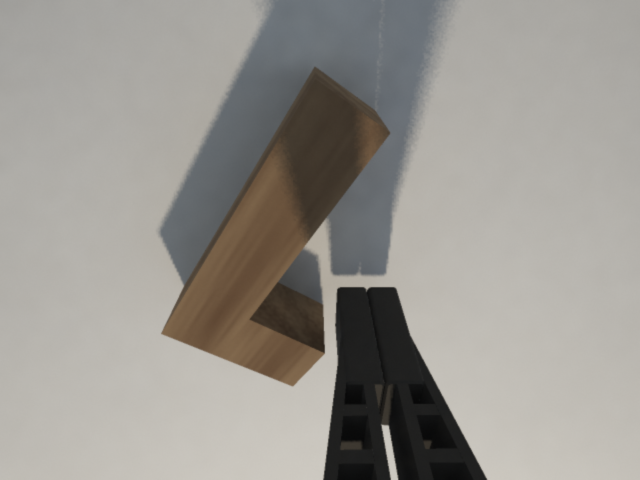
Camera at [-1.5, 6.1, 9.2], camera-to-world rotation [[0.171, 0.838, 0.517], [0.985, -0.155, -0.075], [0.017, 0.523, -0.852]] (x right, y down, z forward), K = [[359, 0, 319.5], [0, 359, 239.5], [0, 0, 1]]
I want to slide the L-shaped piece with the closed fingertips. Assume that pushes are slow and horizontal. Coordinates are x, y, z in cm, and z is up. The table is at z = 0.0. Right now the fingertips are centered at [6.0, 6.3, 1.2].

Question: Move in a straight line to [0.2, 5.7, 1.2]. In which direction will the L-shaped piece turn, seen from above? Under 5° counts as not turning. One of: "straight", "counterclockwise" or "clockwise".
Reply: counterclockwise

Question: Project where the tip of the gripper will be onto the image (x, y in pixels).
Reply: [305, 116]

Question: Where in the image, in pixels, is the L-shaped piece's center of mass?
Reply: [266, 256]

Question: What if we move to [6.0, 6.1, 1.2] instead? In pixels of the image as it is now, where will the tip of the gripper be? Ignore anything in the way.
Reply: [356, 309]

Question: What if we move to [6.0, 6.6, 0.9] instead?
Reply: [371, 299]

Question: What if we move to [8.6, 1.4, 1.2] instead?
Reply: [232, 384]

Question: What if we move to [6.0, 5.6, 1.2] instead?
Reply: [339, 310]
